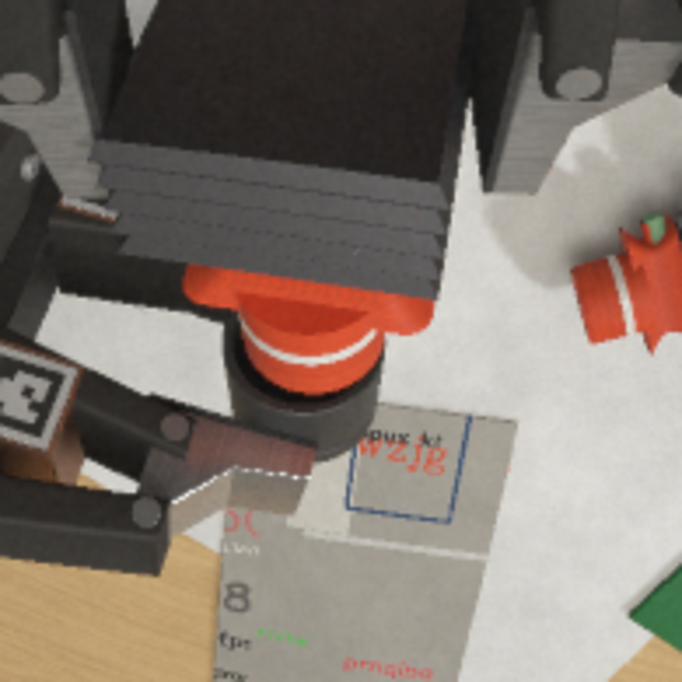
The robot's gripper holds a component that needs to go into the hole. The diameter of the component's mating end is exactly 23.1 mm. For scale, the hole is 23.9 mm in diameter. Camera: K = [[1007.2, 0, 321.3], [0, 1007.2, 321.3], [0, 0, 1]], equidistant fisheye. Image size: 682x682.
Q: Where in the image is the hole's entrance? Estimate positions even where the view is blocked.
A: (303, 339)
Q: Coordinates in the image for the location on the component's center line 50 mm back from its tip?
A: (300, 129)
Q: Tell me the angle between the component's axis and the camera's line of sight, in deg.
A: 30 degrees
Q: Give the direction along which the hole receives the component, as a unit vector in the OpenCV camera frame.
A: [-0.01, 0.48, 0.88]
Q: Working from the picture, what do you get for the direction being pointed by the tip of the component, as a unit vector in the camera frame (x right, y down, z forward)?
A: [0.03, 0.51, 0.86]
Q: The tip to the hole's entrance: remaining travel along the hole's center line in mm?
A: 2.6 mm
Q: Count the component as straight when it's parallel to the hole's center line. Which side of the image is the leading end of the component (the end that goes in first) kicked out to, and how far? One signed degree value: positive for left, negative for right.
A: -2°
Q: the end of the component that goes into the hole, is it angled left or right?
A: right
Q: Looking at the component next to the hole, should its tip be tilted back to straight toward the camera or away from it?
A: Its tip should be tilted back away from the camera.
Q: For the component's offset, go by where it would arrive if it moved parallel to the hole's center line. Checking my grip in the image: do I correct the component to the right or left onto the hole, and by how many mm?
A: Left, 1.8 mm
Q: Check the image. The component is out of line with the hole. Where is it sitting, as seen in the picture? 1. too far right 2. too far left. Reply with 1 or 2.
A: 1
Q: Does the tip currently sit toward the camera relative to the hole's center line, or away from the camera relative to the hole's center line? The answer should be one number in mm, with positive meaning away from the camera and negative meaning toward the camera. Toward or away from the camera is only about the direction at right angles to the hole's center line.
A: -0.2
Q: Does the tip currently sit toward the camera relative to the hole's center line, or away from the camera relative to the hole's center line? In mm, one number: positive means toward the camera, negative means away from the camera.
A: +0.2
